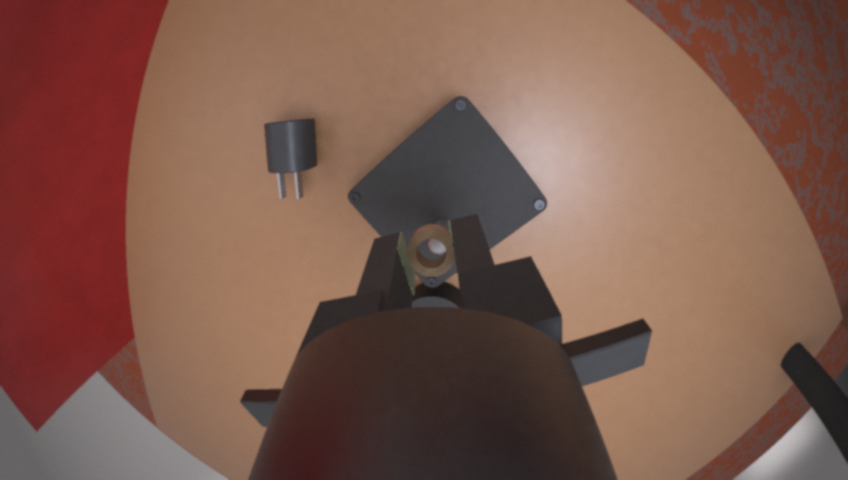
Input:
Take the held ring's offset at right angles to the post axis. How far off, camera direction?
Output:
4 mm too close to the camera.
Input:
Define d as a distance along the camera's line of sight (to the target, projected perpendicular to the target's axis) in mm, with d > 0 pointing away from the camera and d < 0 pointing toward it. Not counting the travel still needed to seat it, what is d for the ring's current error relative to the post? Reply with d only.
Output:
-4
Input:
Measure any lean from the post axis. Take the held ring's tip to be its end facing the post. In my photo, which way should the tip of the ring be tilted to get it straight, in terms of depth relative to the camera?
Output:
Toward the camera
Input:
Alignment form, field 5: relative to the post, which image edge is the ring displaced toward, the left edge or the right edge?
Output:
Left edge
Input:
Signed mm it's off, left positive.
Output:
3 mm
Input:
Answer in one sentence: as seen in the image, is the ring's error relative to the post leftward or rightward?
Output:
Its error is leftward.
